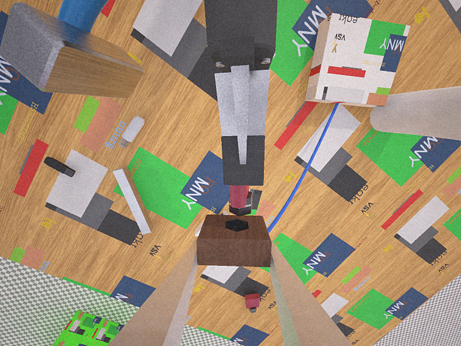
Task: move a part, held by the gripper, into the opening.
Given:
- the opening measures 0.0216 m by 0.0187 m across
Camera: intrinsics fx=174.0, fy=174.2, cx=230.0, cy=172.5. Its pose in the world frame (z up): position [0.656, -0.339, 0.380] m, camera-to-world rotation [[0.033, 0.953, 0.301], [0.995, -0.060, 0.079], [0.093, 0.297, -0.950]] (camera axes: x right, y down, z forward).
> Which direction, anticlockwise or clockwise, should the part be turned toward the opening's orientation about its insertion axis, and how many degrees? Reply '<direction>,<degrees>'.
anticlockwise,11
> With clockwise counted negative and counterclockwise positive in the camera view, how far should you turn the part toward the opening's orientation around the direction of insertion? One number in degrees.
+11°
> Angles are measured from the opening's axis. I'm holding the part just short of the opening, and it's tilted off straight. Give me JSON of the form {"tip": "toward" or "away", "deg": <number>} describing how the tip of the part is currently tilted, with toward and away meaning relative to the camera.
{"tip": "away", "deg": 7}
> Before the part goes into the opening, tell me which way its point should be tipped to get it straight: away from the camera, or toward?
Toward
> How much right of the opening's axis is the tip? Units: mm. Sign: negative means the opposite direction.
3
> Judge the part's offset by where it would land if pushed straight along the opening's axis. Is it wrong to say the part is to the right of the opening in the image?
No
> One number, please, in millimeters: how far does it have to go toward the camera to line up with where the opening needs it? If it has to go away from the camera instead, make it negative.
-3 mm
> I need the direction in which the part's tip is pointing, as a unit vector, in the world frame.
[1.00, 0.01, -0.02]
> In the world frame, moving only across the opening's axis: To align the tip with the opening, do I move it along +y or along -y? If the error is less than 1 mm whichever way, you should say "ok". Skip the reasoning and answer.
-y
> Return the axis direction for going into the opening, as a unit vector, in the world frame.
[0.99, -0.05, 0.09]
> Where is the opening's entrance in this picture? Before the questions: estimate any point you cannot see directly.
(236, 224)
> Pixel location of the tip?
(240, 209)
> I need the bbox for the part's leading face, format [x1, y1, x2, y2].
[230, 204, 251, 216]
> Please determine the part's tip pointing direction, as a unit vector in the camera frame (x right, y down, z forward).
[0.04, 0.95, 0.32]
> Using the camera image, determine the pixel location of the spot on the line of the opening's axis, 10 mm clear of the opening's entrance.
(237, 213)
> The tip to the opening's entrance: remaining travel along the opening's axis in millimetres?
14 mm
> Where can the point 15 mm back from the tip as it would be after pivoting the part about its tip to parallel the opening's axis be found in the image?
(241, 192)
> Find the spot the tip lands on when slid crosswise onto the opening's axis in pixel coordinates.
(237, 208)
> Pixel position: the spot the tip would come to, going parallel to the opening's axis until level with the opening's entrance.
(240, 226)
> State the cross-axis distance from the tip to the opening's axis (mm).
4
